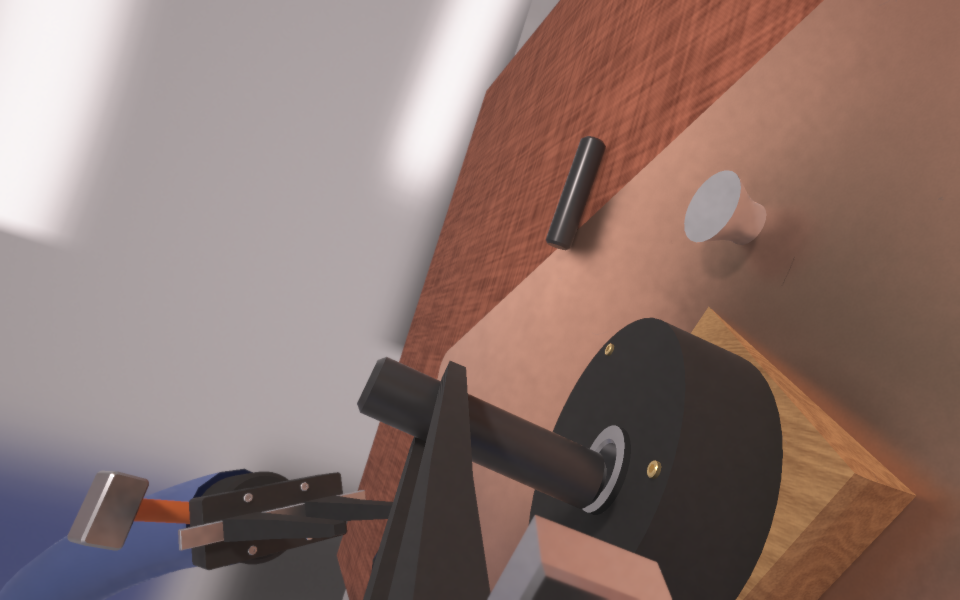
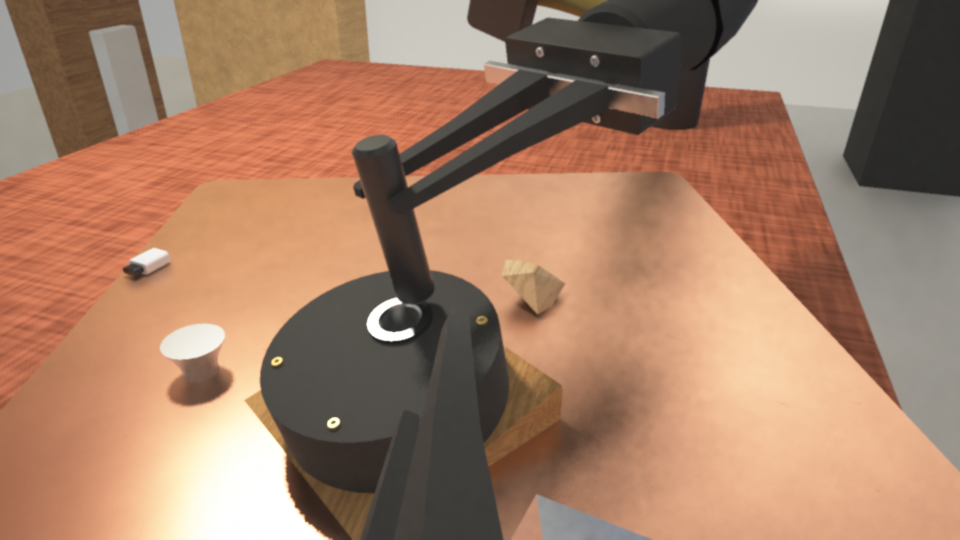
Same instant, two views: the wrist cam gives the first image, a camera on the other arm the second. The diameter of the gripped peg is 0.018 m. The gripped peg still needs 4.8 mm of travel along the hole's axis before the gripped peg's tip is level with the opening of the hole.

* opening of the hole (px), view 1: (600, 467)
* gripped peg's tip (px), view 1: (594, 482)
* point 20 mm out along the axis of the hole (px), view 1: (546, 445)
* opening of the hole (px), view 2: (399, 317)
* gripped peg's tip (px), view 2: (416, 295)
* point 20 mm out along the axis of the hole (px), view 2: (389, 283)
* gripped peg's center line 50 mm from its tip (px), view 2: (389, 201)
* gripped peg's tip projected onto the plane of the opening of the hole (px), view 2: (418, 303)
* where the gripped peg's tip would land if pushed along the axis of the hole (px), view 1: (608, 488)
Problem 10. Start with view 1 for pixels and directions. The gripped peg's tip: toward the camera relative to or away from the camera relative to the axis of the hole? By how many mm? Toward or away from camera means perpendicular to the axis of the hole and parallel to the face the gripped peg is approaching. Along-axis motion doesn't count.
toward, 10.9 mm
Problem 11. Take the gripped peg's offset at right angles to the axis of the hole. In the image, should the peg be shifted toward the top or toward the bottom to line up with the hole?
Toward the top
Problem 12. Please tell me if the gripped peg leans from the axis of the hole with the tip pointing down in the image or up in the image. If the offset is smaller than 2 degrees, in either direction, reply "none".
none
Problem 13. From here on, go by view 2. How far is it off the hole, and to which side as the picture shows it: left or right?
10.1 mm to the right
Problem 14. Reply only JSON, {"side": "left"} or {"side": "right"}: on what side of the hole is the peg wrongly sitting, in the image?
{"side": "right"}
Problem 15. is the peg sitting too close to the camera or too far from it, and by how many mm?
too far from the camera, 6.5 mm
